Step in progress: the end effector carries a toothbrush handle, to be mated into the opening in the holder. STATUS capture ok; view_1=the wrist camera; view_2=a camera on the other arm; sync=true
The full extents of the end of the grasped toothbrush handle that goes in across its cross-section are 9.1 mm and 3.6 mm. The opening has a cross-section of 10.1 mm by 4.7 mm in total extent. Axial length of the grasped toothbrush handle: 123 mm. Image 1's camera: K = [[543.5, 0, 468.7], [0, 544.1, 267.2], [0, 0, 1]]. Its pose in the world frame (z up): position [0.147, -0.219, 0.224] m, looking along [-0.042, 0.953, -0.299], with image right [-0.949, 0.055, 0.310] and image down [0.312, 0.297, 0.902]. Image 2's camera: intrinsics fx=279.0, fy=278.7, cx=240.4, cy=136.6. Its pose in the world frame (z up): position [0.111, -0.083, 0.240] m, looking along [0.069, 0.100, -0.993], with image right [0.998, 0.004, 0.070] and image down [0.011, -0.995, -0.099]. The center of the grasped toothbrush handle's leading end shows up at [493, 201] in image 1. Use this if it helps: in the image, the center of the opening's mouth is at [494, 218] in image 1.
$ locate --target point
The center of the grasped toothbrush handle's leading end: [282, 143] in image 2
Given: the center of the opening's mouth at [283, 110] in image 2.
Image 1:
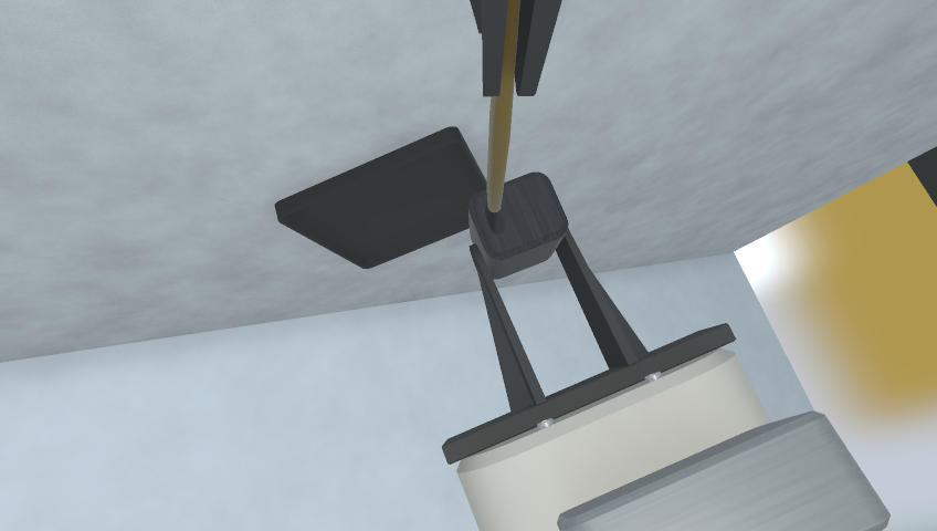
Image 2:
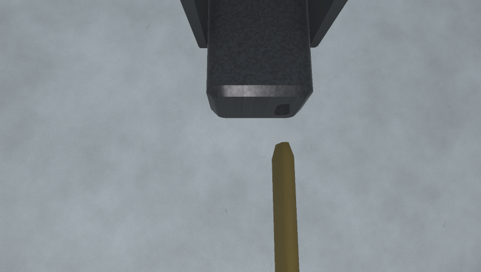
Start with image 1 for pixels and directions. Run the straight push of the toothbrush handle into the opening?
Not yet. Roll the toothbrush handle 18° counterclockwise, as seen from its back end. Shift the toothbrush handle 0.001 m right and 0.002 m closer to the camera. Then slide it straight in.

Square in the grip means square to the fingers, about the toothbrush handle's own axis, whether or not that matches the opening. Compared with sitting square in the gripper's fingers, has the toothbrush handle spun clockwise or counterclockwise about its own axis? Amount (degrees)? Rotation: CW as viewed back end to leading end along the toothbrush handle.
3° counterclockwise
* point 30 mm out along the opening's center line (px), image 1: [498, 184]
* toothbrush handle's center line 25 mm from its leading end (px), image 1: [496, 169]
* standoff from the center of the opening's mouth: 0.009 m
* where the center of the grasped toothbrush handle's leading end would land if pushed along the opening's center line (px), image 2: [280, 112]
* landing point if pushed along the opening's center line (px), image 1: [492, 210]
